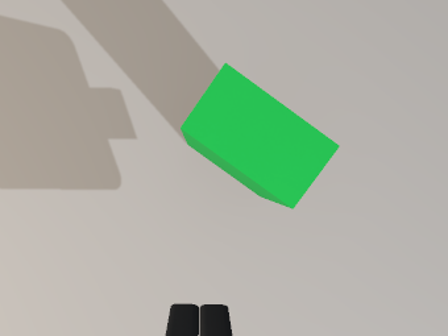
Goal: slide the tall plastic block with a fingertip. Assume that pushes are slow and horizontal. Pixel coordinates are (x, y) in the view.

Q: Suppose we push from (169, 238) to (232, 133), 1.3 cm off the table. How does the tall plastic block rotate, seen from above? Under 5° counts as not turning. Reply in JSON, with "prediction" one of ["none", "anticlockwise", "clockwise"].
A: {"prediction": "clockwise"}

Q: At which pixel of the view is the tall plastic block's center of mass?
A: (246, 145)

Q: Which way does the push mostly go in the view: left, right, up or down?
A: up
